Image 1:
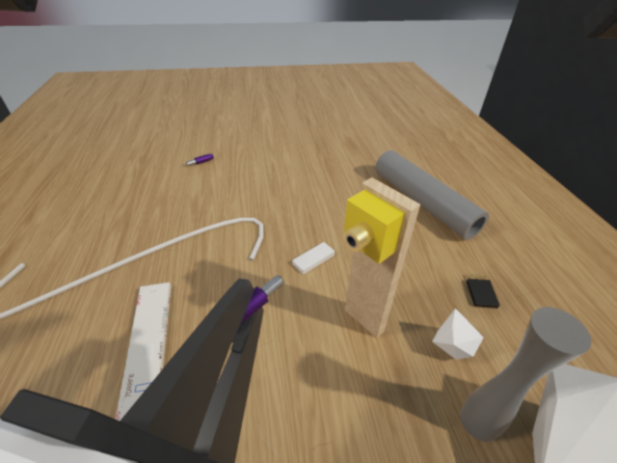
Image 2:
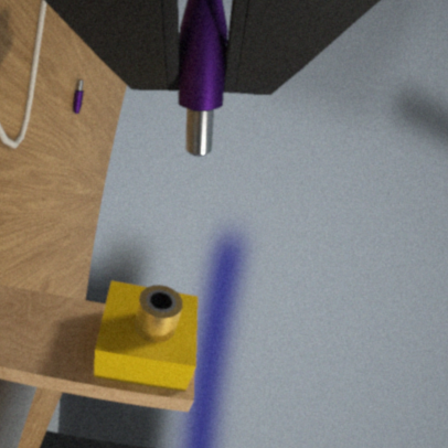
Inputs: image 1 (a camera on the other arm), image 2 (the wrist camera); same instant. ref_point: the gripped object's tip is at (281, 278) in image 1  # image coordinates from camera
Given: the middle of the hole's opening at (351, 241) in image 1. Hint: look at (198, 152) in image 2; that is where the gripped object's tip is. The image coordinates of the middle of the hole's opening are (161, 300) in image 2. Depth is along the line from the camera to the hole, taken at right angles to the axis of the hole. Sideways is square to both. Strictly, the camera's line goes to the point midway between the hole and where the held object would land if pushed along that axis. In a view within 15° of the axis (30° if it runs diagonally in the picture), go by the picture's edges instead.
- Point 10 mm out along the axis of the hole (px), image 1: (337, 250)
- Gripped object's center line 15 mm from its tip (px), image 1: (255, 299)
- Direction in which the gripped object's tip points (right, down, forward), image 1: [0.74, -0.57, 0.36]
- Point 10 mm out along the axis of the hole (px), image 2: (167, 274)
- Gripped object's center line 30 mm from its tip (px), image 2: (204, 9)
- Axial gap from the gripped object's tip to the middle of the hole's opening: 42.2 mm
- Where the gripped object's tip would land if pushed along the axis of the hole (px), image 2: (162, 289)
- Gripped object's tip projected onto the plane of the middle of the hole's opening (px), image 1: (345, 236)
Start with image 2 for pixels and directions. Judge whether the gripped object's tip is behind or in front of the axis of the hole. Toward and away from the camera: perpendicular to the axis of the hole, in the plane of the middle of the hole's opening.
Behind
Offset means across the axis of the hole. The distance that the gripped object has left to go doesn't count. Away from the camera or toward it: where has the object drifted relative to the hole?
Away from it
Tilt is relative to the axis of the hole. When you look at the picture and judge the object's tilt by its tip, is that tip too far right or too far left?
The tip is too far right.
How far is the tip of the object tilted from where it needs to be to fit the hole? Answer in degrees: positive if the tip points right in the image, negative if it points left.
+11.6°
